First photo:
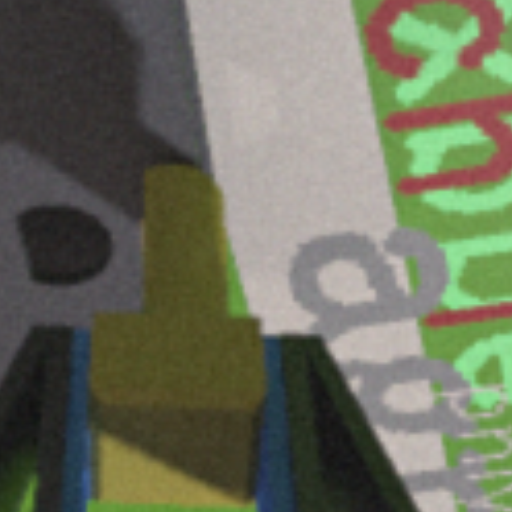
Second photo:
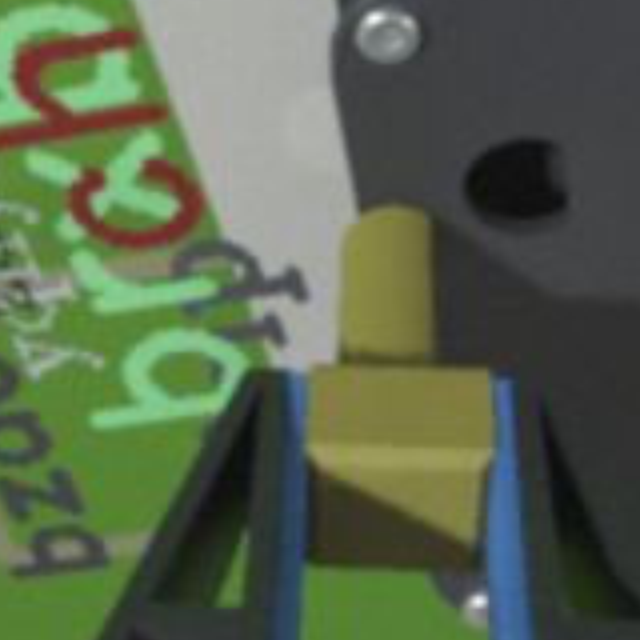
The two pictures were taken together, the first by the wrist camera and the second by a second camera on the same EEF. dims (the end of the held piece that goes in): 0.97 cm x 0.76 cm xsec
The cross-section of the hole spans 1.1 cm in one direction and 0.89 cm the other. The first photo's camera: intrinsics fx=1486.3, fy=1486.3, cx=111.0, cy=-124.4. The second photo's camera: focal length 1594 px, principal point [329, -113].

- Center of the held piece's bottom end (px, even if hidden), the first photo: [173, 198]
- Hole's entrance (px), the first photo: [56, 246]
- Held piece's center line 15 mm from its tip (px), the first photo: [174, 321]
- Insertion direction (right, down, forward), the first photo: [0.03, -0.52, 0.86]
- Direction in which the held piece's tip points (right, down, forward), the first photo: [0.03, -0.52, 0.86]
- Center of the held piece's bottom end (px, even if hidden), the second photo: [395, 243]
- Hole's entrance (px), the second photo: [526, 187]
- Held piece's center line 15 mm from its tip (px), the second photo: [396, 375]
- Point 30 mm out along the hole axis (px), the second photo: [558, 478]
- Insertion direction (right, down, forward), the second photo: [0.03, -0.52, 0.86]
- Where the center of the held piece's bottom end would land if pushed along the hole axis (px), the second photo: [395, 241]
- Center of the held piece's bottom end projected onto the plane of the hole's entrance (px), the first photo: [173, 197]
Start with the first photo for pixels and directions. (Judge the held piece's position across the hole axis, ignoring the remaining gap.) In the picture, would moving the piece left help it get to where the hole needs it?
Yes
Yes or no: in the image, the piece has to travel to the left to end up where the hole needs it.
Yes
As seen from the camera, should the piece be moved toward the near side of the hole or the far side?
far
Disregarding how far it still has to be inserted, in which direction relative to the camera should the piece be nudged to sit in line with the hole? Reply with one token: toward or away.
away
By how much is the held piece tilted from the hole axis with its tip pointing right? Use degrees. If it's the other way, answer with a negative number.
0
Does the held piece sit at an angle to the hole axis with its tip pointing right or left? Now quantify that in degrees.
0°
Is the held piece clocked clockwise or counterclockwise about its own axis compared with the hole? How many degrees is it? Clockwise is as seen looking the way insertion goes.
10° clockwise
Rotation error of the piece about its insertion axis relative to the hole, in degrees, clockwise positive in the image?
+10
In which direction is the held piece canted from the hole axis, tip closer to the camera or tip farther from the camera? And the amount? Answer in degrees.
0°
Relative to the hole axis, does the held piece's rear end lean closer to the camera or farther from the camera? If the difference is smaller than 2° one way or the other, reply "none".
none
